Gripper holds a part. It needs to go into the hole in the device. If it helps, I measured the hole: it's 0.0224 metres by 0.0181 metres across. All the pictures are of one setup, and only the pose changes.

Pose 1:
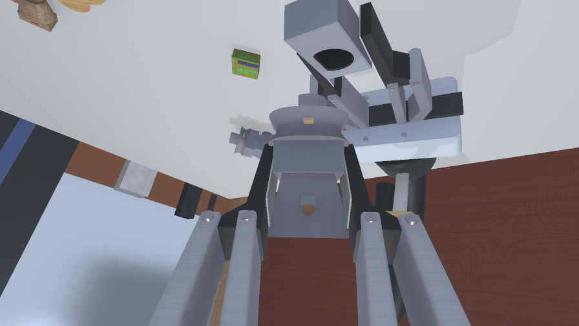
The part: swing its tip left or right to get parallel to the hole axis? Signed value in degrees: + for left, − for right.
0
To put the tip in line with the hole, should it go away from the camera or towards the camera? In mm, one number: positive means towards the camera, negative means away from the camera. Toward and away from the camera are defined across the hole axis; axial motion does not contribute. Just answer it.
2.1
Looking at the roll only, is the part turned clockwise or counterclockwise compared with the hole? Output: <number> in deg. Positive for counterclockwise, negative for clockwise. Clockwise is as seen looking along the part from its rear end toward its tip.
-29
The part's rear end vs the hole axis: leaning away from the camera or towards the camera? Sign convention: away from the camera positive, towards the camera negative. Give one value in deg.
0
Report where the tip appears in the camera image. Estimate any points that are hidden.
[308, 100]
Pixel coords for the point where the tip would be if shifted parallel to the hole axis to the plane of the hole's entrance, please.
[309, 63]
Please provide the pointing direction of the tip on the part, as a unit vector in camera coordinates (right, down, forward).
[0.01, -0.98, 0.18]
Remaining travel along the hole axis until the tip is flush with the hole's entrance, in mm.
22.6 mm

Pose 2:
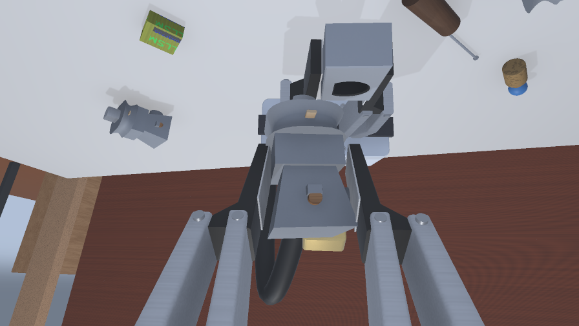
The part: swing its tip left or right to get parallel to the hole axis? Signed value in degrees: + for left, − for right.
-4
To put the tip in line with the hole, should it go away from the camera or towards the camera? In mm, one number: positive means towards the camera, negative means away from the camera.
9.7
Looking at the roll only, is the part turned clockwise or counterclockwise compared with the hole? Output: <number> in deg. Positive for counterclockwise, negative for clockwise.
-11
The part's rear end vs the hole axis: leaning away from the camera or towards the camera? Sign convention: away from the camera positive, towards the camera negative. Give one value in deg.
-14
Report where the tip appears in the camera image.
[300, 103]
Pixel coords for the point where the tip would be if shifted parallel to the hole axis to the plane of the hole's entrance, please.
[300, 96]
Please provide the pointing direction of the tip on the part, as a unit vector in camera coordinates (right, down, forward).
[-0.04, -0.94, 0.34]
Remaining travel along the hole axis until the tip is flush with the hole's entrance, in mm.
4.6 mm

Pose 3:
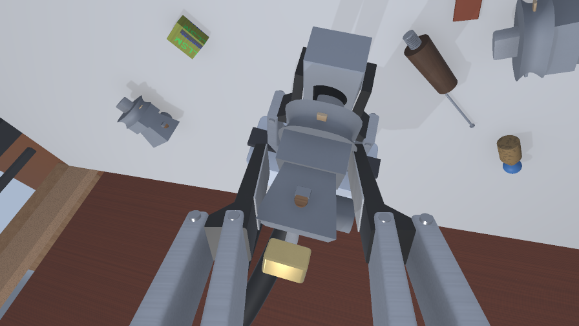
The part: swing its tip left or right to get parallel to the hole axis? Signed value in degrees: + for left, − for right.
0
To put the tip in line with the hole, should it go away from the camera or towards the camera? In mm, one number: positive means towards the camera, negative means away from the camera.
2.1
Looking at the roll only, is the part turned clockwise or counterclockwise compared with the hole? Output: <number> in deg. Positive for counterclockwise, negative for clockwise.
0
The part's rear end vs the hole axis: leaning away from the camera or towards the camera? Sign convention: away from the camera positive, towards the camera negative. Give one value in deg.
0
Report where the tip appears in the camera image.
[327, 103]
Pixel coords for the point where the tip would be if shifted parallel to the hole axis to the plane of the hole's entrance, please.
[328, 99]
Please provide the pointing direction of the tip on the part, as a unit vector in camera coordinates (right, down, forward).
[0.25, -0.93, 0.26]
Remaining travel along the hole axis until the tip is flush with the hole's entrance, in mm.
2.6 mm

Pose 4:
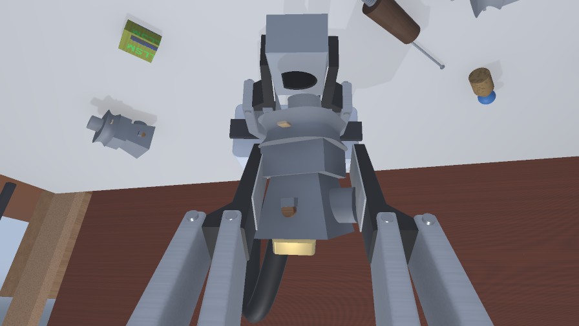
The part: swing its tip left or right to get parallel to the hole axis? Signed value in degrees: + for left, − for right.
-3
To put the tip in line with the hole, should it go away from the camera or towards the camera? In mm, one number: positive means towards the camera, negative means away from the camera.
0.1
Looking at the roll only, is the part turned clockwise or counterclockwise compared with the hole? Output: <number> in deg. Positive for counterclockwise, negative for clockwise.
23
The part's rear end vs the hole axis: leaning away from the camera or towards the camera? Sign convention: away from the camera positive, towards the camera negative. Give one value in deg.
1
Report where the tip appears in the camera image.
[303, 99]
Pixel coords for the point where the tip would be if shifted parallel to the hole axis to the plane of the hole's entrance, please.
[303, 81]
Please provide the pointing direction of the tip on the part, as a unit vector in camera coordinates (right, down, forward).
[-0.03, -0.99, 0.16]
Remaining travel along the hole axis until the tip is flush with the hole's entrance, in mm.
11.2 mm

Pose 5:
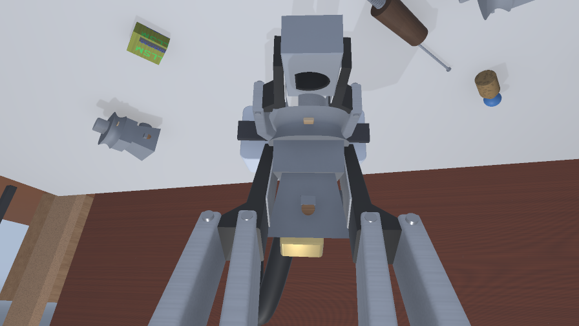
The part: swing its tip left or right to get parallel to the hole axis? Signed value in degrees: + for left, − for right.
0
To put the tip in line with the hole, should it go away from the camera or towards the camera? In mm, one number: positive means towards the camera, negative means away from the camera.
0.0
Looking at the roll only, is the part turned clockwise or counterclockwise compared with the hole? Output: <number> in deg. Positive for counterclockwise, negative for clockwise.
0
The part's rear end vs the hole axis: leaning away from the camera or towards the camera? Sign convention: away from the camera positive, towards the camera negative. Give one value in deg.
0
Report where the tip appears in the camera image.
[308, 100]
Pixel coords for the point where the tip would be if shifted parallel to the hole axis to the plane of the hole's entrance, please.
[308, 81]
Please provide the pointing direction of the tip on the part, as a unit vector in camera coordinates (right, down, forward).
[0.01, -0.98, 0.18]
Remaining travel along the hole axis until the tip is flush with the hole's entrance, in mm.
11.0 mm

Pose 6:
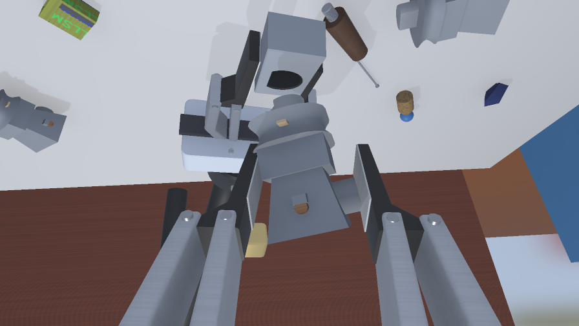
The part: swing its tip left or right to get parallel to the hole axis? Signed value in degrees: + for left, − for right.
-12
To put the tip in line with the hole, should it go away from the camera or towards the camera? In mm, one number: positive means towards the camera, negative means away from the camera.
-1.3
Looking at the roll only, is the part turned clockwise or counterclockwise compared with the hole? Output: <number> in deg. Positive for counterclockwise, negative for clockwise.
27
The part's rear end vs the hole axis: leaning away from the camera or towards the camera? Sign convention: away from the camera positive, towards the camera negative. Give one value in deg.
-1
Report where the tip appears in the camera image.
[286, 102]
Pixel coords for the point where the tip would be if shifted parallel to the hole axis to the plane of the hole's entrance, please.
[286, 79]
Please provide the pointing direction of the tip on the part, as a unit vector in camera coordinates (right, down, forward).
[-0.21, -0.96, 0.20]
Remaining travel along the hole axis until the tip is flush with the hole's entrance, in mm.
13.6 mm

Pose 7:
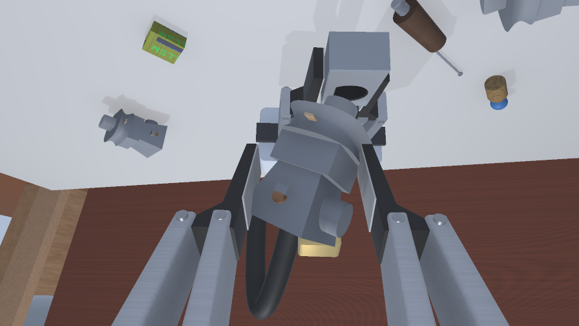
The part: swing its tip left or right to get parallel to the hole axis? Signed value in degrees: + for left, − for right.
22
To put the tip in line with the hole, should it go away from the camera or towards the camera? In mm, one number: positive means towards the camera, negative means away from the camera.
-6.5
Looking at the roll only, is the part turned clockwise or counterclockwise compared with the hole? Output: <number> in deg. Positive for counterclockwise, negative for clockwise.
28
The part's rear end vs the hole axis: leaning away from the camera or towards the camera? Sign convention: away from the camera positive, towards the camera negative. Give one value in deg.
-4
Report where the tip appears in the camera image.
[341, 104]
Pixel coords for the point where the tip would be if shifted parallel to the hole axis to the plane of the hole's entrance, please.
[341, 89]
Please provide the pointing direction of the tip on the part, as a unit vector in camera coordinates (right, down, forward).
[0.39, -0.91, 0.14]
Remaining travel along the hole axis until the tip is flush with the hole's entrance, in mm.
8.4 mm
